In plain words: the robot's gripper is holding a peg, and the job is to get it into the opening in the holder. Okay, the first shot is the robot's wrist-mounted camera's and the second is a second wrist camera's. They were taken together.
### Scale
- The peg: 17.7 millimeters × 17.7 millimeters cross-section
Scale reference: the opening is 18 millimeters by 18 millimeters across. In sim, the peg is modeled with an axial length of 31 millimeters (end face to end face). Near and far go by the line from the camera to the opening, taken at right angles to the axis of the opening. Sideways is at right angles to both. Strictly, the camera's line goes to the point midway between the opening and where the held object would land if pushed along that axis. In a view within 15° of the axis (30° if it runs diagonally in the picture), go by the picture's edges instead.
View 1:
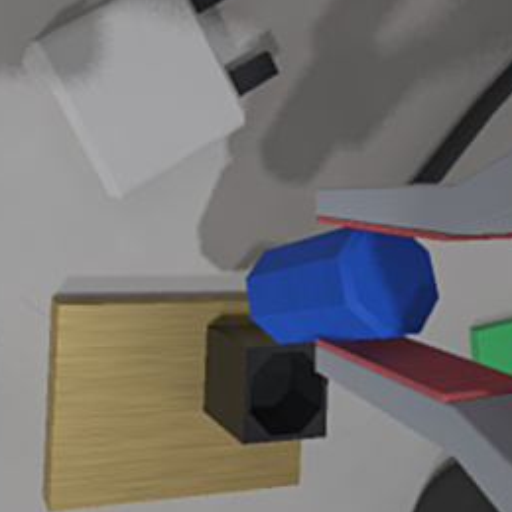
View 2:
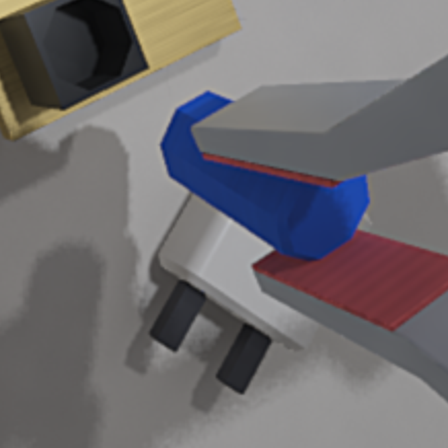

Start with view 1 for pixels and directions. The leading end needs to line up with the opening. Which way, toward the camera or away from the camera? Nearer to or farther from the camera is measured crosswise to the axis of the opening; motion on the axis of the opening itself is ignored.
Away

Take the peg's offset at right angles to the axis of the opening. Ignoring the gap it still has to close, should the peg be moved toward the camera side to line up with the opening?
No

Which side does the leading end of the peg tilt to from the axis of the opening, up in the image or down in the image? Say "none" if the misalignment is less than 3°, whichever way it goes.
Down

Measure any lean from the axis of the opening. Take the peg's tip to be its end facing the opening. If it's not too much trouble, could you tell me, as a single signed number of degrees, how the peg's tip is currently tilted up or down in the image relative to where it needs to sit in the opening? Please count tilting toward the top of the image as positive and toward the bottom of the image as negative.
-15°
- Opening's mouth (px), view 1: (287, 393)
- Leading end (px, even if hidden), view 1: (284, 295)
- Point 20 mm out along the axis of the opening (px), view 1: (346, 429)
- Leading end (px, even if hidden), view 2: (198, 136)
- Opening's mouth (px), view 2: (88, 42)
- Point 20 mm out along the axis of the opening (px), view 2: (137, 38)
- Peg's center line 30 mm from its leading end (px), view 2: (324, 207)
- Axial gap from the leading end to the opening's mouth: 11.3 mm
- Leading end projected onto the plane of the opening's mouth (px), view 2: (167, 130)
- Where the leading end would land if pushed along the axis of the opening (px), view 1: (255, 285)

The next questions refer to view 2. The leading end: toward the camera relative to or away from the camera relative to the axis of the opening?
Away

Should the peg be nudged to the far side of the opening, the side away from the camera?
No

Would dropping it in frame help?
No

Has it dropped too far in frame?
Yes
